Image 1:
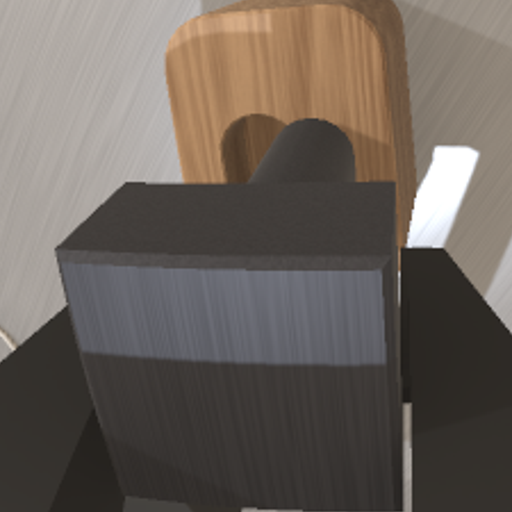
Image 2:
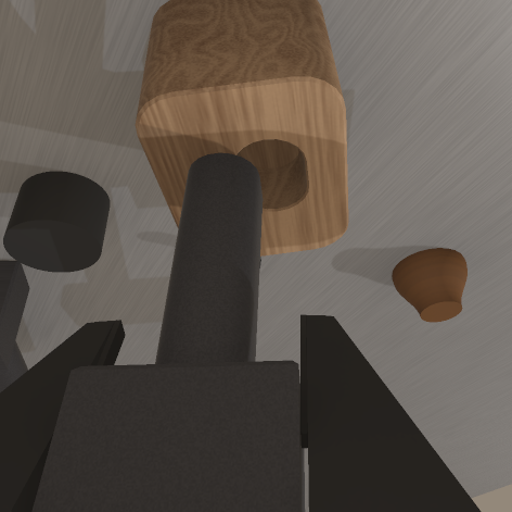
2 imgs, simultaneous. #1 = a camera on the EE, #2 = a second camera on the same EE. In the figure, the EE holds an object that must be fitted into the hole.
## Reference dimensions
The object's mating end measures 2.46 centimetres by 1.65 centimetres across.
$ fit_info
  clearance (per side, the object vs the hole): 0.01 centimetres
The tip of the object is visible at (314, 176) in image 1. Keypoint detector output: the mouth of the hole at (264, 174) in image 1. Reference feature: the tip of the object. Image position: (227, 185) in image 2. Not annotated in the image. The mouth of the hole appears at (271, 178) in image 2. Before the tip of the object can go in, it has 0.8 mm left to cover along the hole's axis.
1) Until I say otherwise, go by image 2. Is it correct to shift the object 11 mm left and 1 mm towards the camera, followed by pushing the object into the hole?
Not yet. That move goes the wrong way. Tilt the object's tail end 5° right, pivoting on its tip. Turn it 3° counterclockwise, as seen from its tail end. Shift the object 11 mm right and 1 mm towards the camera. Then slide it straight in.
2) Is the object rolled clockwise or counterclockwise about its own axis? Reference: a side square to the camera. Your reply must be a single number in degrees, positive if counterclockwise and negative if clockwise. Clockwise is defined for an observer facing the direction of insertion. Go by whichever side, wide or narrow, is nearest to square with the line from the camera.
12
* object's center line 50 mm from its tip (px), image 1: (269, 302)
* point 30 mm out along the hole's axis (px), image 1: (214, 237)
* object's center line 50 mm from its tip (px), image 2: (204, 399)
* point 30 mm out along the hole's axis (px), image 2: (280, 286)
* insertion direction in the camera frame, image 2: [-0.11, -0.74, 0.66]
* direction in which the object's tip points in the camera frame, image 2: [-0.02, -0.76, 0.65]
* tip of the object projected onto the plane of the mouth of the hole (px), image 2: (227, 182)
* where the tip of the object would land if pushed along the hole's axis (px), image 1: (315, 174)
